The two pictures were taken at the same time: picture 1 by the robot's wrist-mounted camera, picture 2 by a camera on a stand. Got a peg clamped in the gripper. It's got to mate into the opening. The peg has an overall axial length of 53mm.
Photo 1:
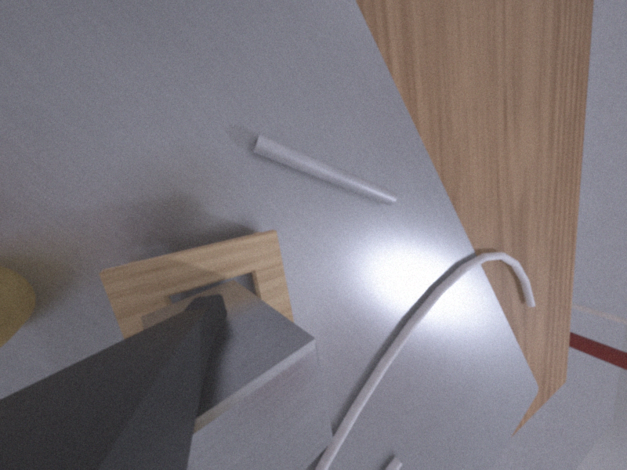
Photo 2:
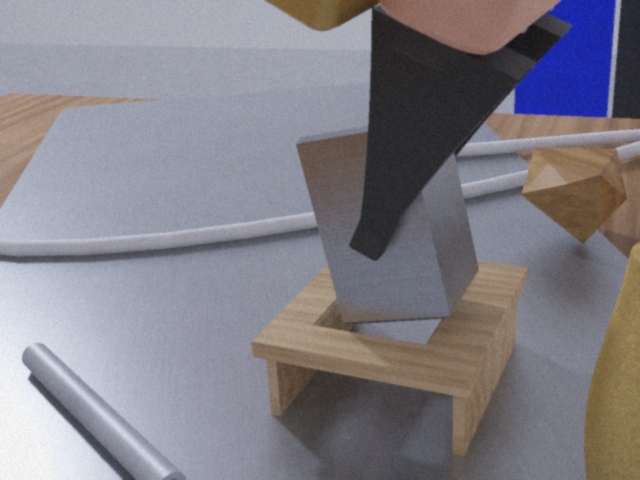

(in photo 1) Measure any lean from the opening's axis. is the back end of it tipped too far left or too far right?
right
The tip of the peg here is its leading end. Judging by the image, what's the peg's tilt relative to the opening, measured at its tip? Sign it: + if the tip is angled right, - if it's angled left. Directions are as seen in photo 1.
-13°
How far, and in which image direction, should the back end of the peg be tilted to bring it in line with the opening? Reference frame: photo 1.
13° to the left
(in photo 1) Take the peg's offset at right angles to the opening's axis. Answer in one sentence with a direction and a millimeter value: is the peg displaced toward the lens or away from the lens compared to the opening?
It is displaced 0.7 mm away from the lens.
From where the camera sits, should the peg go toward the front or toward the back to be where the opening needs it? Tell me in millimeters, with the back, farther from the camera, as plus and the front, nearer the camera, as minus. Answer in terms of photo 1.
-0.7 mm
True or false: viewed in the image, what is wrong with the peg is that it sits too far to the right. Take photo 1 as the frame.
False
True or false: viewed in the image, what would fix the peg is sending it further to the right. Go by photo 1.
True
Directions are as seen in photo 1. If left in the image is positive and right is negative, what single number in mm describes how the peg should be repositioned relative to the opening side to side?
-7.4 mm
